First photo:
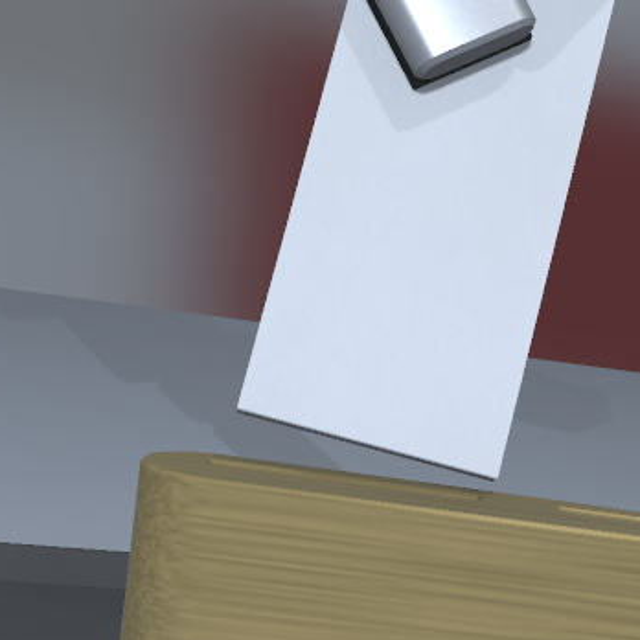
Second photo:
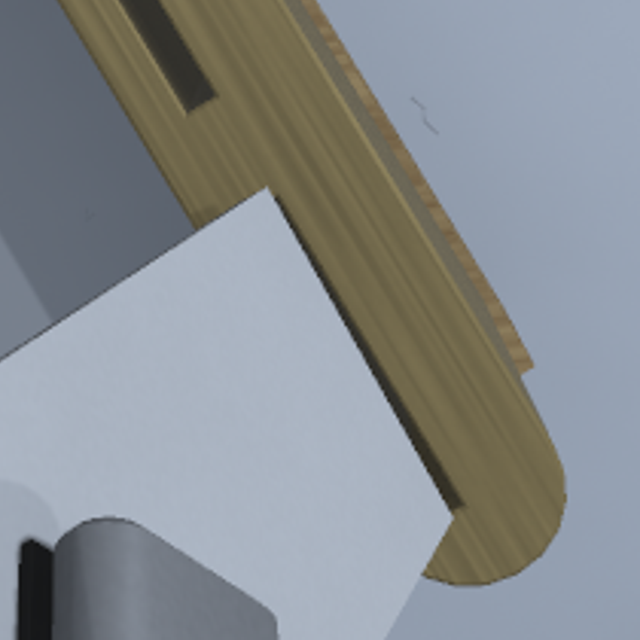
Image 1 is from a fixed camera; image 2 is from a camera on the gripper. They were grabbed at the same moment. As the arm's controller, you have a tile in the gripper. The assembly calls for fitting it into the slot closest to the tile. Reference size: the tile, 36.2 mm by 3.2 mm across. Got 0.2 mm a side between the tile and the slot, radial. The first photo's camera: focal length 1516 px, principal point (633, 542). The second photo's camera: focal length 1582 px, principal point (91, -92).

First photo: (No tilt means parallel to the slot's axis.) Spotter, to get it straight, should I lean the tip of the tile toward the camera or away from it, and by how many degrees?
Away from the camera, 18°

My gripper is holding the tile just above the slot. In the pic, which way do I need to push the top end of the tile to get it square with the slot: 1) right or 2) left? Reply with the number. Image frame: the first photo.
2

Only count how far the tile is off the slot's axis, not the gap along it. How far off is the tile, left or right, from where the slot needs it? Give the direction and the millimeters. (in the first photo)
2.2 mm right

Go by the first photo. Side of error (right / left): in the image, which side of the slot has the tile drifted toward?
Right
